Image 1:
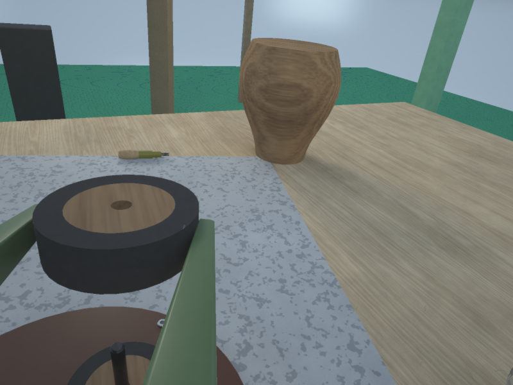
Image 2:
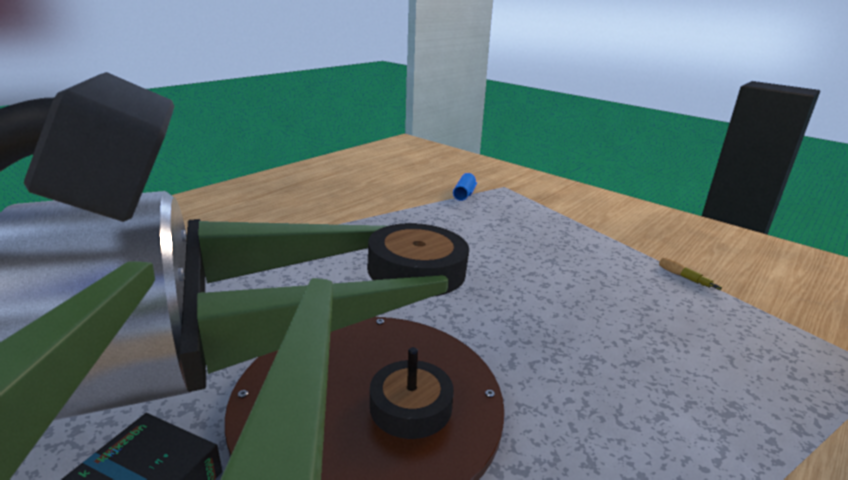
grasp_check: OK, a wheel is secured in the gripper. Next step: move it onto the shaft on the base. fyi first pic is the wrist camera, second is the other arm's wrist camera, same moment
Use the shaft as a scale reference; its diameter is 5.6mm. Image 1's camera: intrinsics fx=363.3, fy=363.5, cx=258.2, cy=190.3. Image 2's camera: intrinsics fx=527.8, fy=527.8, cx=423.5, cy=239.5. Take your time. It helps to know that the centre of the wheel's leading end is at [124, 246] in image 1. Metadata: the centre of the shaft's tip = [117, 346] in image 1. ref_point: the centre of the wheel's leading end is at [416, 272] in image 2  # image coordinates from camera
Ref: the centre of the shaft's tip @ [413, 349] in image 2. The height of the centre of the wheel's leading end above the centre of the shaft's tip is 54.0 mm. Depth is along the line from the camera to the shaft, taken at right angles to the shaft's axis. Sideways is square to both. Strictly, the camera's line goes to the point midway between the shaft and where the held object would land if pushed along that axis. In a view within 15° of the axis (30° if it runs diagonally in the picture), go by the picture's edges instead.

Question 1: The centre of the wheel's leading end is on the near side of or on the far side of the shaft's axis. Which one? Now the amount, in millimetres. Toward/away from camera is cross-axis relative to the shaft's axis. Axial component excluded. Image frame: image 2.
Near side, 8.7 mm

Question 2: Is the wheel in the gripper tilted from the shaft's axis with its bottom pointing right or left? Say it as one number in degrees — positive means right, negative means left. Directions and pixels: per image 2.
-3

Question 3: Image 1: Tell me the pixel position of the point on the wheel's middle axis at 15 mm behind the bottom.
[121, 206]

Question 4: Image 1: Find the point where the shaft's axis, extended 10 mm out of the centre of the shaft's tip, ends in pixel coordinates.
[114, 329]

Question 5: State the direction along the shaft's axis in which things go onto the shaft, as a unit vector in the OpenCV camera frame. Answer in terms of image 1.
[-0.10, 0.87, 0.48]

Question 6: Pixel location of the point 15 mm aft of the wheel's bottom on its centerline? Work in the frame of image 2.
[419, 244]

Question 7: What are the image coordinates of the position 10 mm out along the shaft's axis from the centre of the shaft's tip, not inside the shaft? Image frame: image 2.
[413, 334]

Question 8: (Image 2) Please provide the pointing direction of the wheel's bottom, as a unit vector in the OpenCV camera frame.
[-0.09, 0.90, 0.43]

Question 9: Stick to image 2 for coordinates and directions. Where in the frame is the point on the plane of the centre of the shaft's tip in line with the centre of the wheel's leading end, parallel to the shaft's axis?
[413, 359]

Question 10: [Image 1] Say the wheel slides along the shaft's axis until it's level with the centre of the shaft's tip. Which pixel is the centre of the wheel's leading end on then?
[135, 354]
